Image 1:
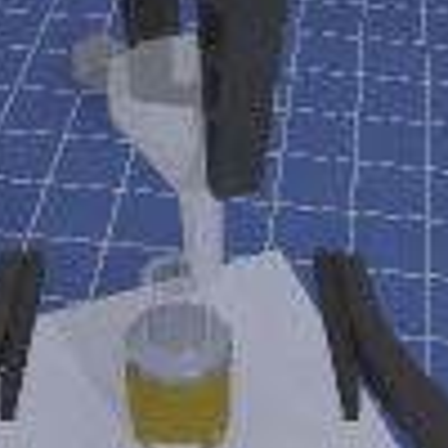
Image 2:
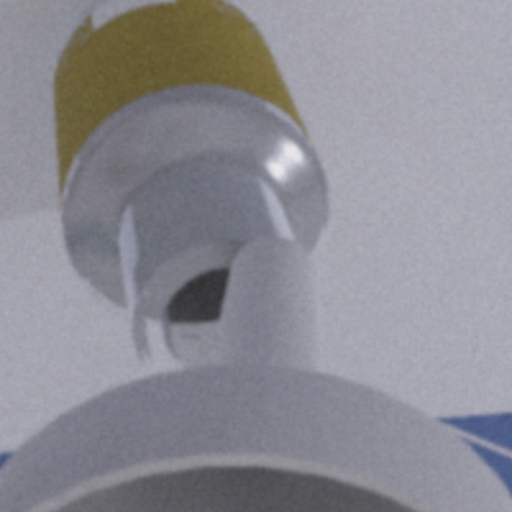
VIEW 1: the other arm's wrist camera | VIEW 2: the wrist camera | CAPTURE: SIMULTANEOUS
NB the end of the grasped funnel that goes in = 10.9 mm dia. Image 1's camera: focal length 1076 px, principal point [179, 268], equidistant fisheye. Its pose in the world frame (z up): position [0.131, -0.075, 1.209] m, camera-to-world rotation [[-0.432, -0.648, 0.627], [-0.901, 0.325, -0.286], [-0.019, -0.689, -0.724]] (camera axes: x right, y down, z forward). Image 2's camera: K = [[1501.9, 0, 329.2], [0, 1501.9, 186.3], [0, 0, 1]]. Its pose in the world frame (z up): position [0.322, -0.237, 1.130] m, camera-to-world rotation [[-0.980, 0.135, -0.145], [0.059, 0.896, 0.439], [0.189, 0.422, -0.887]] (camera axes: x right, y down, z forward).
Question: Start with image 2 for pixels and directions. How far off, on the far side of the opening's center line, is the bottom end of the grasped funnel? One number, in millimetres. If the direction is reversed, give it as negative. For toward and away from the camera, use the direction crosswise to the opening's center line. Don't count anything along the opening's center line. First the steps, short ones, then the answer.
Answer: Image 2: leading end at [274, 275], opening at [225, 323]
Image 1: leading end at [205, 275], opening at [175, 278]
Let g be the gap along the axis, d the offset away from image 2's camera, and s the offset to the right in image 2
s ≈ 6.1 mm
In image 2 it looks -3.4 mm out along the axis: 0.52 g + 0.86 d - 0.03 s = -3.4
In image 1 it looks 0.7 mm out along the axis: 0.68 g - 0.4 d - 0.61 s = 0.7
Solving: g = 3.2 mm, d = -5.7 mm
Answer: -5.7
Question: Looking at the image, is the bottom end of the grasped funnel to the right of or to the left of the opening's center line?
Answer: Right
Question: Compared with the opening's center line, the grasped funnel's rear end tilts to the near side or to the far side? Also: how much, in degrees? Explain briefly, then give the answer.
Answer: Leading end at [274, 275]
30 mm back along its center line: [262, 445]
If it were straight, that would be at [331, 449]
The difference has a component of 19.4 px to the near side
At about 9.97 px/mm, that's 19.4 / 9.97 = 1.9 mm
Its rear end leans asin(1.9 / 30) = 4° that way, so its leading end points to the far side
Answer: Near side, 4°
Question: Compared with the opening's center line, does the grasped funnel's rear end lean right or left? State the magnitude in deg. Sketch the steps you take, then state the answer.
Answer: Leading end at [274, 275]
30 mm back along its center line: [262, 445]
If it were straight, that would be at [331, 449]
The difference has a component of 65.8 px left
At about 12.26 px/mm, that's 65.8 / 12.26 = 5.4 mm
Its rear end leans asin(5.4 / 30) = 10° that way, so its leading end points right
Answer: Left, 10°
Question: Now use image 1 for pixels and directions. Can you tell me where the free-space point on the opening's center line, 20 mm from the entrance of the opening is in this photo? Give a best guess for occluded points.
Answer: [174, 225]
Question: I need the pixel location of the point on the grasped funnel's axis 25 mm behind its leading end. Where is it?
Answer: [200, 195]
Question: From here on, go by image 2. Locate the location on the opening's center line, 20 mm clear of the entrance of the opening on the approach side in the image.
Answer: [253, 433]
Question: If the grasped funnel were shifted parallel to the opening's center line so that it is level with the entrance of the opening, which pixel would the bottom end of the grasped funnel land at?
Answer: [269, 260]
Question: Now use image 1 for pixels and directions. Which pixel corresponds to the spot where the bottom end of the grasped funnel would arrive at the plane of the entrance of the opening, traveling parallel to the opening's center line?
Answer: [205, 283]
